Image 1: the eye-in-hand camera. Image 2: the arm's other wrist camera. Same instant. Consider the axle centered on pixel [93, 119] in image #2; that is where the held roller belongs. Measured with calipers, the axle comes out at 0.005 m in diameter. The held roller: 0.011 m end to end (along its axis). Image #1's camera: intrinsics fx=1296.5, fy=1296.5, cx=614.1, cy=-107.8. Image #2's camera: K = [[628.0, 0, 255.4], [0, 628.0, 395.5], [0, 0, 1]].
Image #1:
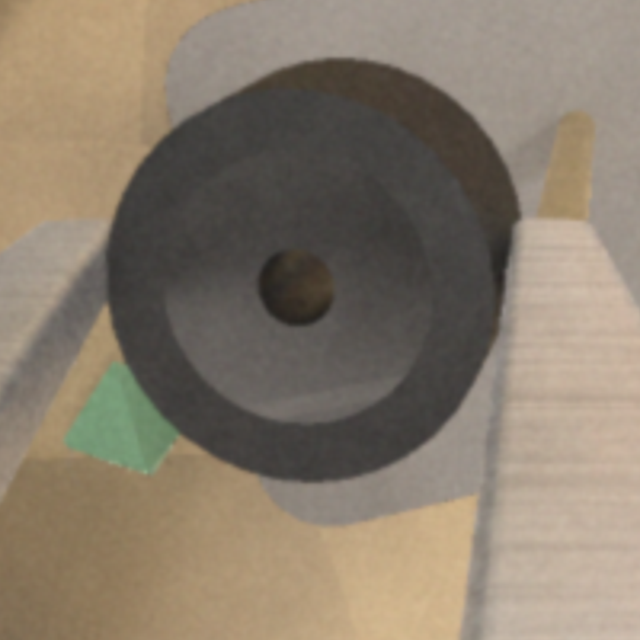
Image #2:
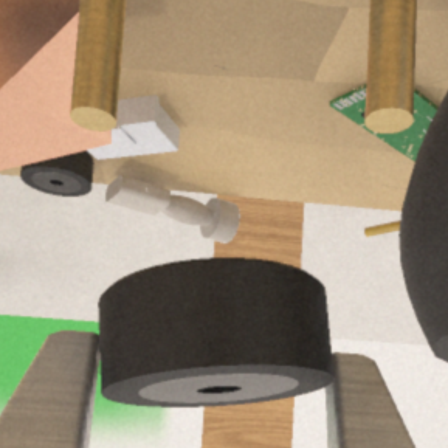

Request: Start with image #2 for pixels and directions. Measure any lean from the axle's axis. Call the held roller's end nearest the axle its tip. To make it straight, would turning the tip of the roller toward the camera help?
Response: Yes

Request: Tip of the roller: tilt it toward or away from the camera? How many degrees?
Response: Toward, 5°

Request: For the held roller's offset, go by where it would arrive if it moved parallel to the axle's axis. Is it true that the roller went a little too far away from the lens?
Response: Yes

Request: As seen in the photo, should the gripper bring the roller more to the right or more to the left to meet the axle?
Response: It should bring it more to the left.

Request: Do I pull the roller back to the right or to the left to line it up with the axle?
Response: left

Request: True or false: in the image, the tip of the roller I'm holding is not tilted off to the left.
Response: False
